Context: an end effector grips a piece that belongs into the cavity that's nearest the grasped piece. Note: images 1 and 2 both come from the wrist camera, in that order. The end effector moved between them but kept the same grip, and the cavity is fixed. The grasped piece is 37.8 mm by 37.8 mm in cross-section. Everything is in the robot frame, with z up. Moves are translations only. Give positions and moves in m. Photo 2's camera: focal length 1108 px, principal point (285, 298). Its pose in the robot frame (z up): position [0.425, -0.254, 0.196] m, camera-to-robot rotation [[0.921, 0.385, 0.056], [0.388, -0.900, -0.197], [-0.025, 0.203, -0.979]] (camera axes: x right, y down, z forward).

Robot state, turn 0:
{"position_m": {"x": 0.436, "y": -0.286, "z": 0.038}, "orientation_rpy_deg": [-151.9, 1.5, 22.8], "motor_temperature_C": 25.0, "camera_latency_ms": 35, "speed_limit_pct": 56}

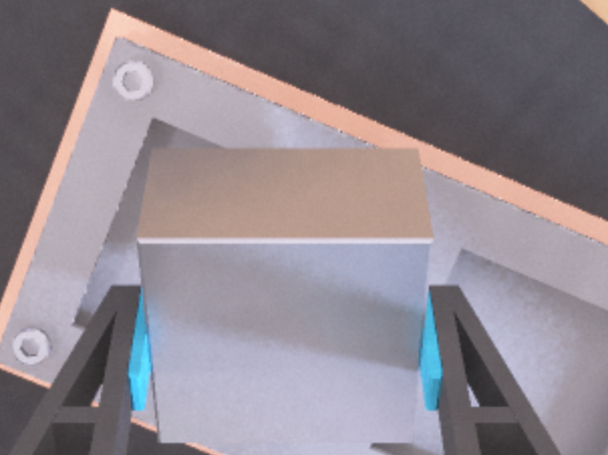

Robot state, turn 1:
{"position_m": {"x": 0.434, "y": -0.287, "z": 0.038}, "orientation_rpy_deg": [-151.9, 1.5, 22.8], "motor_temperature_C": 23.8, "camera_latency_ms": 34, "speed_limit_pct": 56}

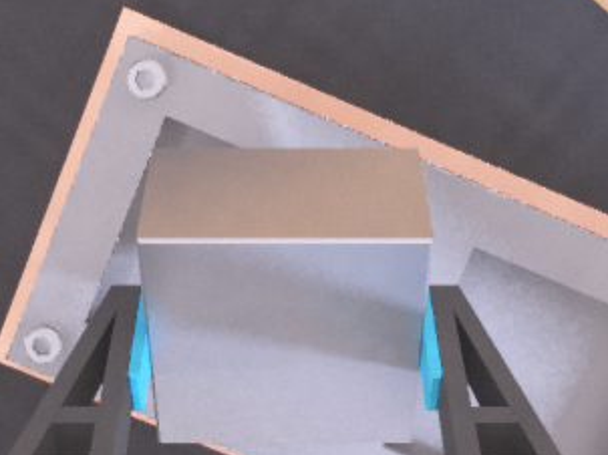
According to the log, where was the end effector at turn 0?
{"x": 0.436, "y": -0.286, "z": 0.038}
